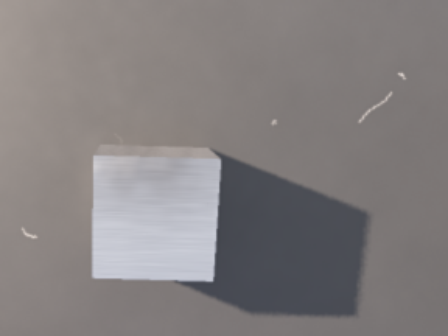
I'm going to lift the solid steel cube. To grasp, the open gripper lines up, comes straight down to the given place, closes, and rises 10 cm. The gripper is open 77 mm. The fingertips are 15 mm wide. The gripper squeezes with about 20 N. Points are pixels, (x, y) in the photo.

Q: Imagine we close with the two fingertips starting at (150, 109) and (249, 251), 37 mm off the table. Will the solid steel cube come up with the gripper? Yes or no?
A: No
